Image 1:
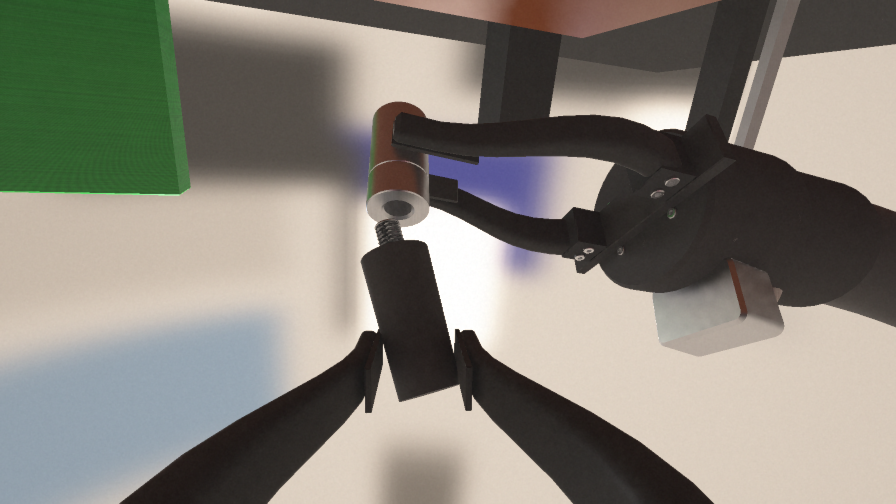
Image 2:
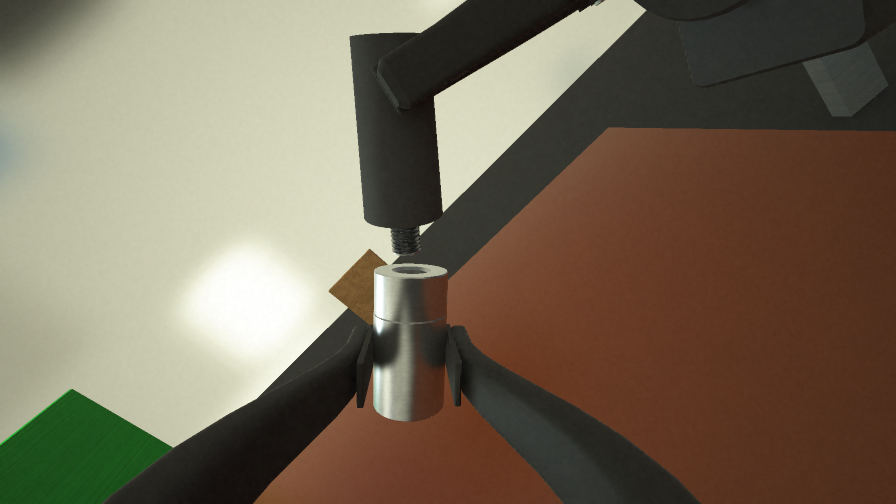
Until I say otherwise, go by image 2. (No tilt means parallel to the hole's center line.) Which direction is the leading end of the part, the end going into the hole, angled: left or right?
right
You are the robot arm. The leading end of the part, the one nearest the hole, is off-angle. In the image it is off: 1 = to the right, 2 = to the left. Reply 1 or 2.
1
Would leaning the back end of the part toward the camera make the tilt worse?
Yes
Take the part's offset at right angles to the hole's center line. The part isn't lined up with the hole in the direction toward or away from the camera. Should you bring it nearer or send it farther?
Nearer
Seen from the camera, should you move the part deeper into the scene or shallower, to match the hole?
Shallower
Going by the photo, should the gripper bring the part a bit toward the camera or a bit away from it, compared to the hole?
A bit toward the camera, 3.8 mm.
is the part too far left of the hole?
yes
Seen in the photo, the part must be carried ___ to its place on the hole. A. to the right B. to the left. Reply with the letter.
A
